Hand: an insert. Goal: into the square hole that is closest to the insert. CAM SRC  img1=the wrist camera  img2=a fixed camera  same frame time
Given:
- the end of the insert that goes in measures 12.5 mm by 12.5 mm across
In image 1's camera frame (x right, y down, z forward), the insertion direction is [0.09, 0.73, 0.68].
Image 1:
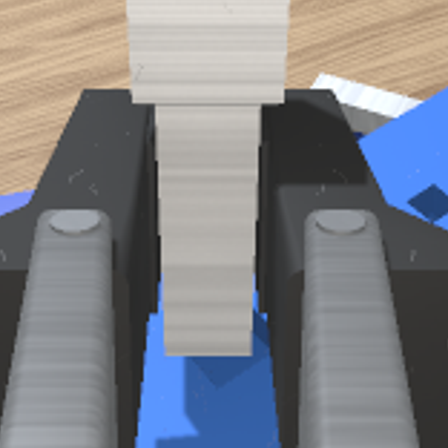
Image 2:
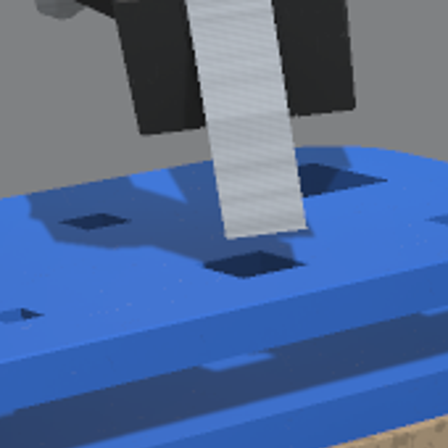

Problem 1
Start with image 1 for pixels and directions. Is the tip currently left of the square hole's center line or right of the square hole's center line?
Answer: Left

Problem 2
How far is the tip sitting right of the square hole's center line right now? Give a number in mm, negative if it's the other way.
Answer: -2.7

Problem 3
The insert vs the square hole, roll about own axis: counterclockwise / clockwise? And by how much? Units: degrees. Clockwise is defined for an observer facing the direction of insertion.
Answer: 35° clockwise

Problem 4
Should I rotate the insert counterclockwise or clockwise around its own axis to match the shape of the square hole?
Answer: Counterclockwise

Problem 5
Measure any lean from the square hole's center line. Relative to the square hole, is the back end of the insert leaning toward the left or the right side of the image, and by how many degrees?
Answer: Toward the right side, 5 degrees

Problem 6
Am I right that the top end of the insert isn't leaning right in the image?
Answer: No

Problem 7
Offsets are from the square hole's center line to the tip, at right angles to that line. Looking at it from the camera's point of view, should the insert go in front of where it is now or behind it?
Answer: behind

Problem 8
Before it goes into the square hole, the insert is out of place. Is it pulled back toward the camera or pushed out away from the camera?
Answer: Pulled back

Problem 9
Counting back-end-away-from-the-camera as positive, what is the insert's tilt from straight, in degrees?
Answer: 4 degrees

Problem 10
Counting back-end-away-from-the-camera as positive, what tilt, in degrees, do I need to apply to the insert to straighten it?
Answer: -4 degrees
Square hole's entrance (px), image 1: x=227, y=336
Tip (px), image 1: x=207, y=322
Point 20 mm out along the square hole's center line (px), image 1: x=217, y=252
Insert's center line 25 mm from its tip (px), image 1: x=207, y=199
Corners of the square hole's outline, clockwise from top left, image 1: x=169, y=331, x=236, y=289, x=286, y=341, x=217, y=387
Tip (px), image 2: x=264, y=221
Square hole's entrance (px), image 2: x=252, y=264
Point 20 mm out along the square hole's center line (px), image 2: x=242, y=137
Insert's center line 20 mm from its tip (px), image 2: x=244, y=97
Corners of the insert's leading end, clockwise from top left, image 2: x=223, y=215, x=302, y=205, x=306, y=228, x=226, y=239
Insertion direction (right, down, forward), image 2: [0.00, 0.92, 0.38]
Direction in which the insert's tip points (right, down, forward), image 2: [0.07, 0.88, 0.47]
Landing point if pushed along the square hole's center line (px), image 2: x=267, y=260
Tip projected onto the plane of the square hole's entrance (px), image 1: x=211, y=346
